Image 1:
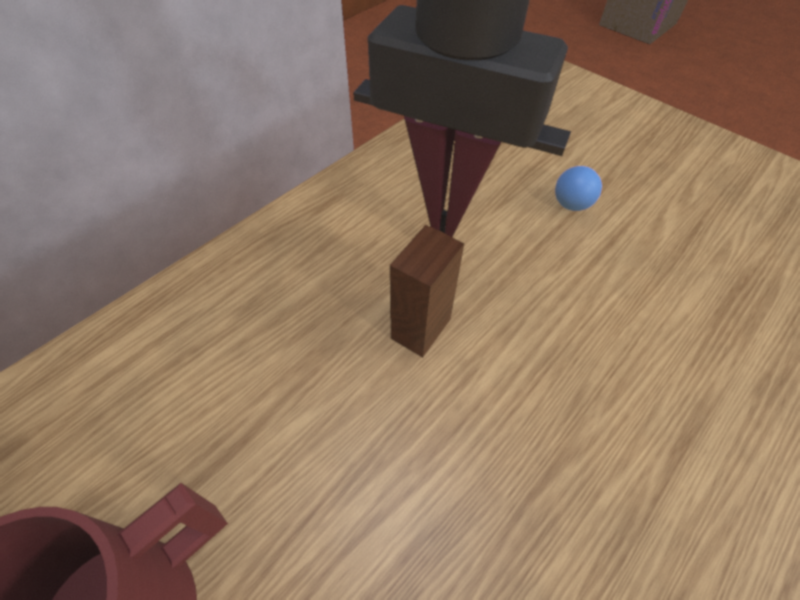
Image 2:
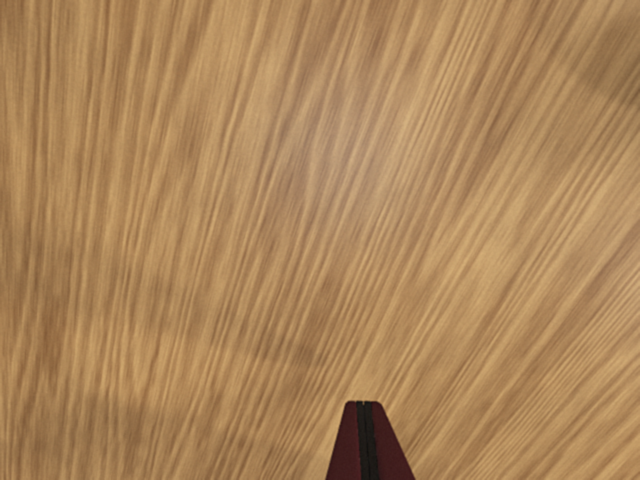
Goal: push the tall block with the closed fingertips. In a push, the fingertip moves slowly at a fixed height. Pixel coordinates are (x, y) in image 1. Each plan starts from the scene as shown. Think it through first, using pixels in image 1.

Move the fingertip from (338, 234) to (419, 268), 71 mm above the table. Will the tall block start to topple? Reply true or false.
Center of mass: (424, 295)
The push is 71 mm up, and the edge of the base is 14 mm past the center of mass.
Tipping takes table friction over about 0.2, and most tables have more.
Answer: true

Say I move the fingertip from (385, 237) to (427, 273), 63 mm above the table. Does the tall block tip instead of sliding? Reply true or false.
Center of mass: (424, 295)
The push is 63 mm up, and the edge of the base is 14 mm past the center of mass.
Tipping takes table friction over about 0.2, and most tables have more.
Answer: true
